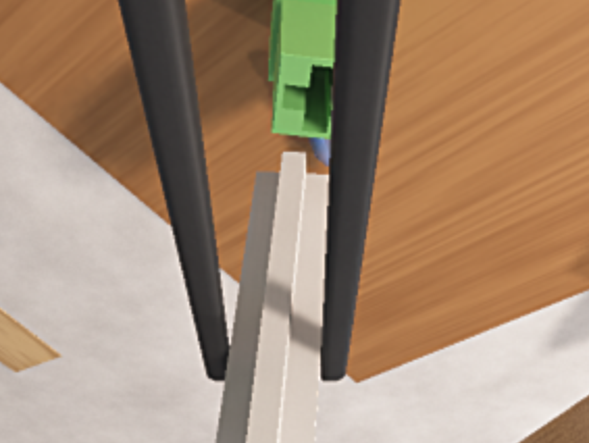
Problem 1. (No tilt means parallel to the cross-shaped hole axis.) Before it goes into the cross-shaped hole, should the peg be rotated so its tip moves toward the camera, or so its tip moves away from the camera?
It should be rotated so its tip moves away from the camera.

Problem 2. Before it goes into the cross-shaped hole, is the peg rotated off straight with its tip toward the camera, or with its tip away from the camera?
It's rotated with its tip toward the camera.

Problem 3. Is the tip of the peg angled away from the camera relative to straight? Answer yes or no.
no

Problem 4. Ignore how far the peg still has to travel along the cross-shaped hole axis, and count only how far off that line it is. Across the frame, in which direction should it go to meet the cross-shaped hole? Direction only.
right

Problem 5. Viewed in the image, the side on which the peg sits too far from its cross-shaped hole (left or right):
Left

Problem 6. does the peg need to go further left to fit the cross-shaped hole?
no

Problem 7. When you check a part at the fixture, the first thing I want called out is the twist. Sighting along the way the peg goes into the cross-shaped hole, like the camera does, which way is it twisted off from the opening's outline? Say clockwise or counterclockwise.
counterclockwise

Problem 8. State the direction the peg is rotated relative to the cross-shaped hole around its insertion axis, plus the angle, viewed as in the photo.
counterclockwise, 7°

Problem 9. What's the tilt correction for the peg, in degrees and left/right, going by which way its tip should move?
4° left

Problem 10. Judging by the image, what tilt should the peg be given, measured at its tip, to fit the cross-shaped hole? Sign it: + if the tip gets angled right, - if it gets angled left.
-4°

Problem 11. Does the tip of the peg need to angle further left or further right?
Further left
